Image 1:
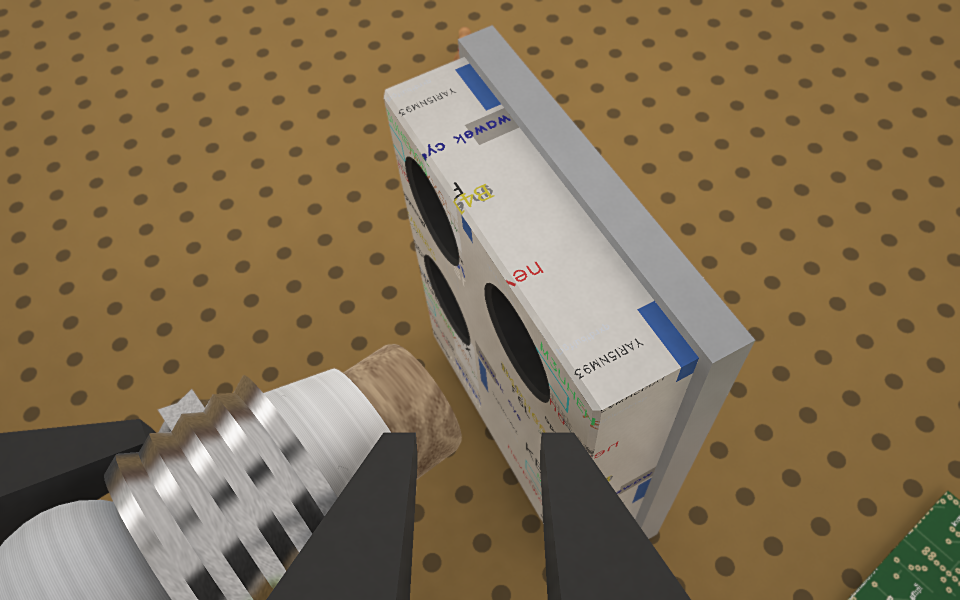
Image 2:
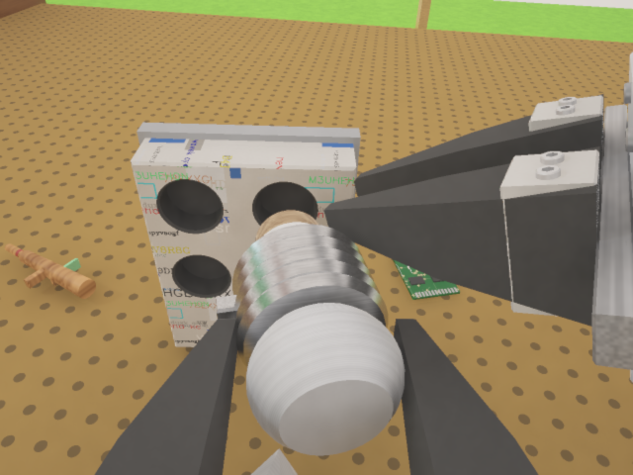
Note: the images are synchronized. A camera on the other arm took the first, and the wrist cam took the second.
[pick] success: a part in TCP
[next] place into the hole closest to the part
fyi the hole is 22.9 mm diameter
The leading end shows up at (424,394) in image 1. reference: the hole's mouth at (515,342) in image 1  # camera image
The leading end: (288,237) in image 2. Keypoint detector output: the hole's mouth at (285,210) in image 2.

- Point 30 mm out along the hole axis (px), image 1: (370,416)
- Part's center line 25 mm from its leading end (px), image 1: (304,478)
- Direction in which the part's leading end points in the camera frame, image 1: [0.78, -0.51, 0.37]
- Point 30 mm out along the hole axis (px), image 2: (280,262)
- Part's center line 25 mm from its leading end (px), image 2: (300,283)
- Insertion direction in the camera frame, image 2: [0.00, -0.62, 0.79]
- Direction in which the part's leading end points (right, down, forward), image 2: [-0.19, -0.54, 0.82]
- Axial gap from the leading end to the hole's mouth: 19.9 mm
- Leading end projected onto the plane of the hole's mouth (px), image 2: (290,204)
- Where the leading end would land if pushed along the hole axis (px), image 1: (521,345)
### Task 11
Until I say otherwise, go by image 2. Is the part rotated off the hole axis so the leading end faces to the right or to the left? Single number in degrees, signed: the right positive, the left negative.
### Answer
-11
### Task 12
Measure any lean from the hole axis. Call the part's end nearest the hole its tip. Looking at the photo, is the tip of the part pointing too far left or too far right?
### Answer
It's pointing too far left.
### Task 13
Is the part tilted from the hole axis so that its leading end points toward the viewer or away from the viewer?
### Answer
Away
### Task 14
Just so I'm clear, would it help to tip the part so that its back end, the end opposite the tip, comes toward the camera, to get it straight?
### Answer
No
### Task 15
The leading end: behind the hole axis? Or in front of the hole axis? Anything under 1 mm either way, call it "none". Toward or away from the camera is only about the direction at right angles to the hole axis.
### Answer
In front
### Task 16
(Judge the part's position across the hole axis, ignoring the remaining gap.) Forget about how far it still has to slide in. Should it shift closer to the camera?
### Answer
No
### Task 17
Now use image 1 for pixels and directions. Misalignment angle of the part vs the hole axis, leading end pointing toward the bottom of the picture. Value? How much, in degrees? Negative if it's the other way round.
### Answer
-8
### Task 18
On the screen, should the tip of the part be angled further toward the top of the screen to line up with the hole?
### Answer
No
